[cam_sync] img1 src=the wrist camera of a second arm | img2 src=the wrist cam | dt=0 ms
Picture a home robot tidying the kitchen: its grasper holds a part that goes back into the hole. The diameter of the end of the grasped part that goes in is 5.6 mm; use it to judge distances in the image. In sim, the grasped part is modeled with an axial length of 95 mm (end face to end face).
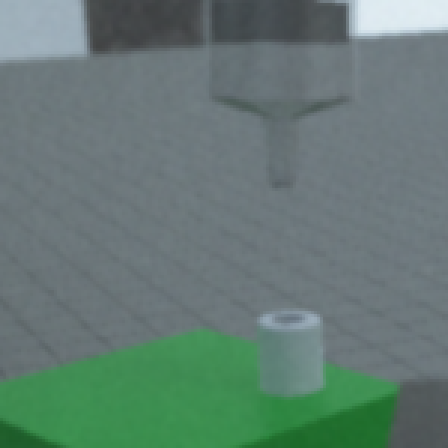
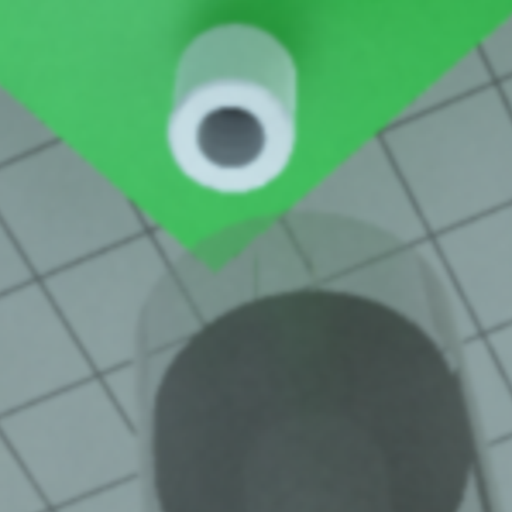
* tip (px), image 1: (282, 185)
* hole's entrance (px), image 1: (288, 318)
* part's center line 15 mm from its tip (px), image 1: (281, 89)
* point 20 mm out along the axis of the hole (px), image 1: (281, 196)
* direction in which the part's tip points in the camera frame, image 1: [-0.01, 0.97, 0.26]
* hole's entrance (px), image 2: (230, 137)
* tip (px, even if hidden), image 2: (282, 256)
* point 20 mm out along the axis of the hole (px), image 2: (219, 251)
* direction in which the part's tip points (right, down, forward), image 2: [-0.12, -0.56, 0.82]
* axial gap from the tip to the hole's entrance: 21 mm
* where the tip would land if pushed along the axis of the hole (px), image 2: (289, 137)
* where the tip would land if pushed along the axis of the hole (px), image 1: (289, 310)
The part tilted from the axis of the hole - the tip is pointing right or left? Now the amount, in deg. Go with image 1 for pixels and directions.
3° left
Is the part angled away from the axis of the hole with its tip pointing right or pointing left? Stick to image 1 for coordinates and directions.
left
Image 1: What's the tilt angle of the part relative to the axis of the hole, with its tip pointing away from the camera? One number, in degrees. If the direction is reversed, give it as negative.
-5
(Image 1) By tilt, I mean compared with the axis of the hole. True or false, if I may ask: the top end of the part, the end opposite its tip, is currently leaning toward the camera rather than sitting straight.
False
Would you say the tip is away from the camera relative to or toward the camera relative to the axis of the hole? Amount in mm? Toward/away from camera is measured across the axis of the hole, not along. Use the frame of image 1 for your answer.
5 mm away
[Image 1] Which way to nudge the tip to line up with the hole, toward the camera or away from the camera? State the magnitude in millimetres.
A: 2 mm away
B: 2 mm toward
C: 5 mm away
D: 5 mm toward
D
